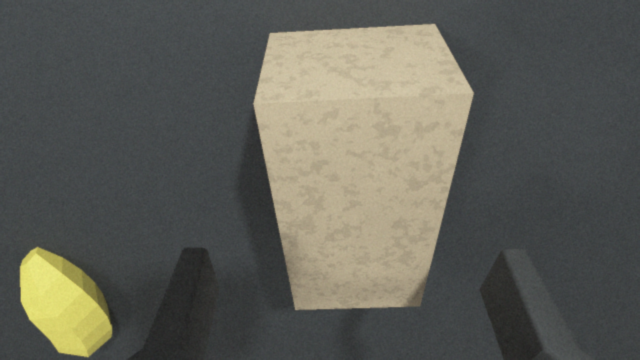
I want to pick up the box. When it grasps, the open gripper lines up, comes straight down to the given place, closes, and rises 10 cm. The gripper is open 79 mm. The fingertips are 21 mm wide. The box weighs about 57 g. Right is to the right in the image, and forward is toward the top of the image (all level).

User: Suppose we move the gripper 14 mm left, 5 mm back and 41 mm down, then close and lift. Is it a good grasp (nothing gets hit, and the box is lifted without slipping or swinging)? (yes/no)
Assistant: no

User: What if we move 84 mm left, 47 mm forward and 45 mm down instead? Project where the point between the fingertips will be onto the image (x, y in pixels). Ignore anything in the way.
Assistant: (57, 42)

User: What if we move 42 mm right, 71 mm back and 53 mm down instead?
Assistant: (419, 259)

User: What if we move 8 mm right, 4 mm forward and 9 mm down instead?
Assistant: (378, 235)

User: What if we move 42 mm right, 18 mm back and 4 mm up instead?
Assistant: (484, 313)

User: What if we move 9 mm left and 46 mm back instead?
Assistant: (320, 341)

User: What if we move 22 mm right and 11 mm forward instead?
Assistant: (435, 247)

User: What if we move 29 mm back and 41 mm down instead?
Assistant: (341, 225)
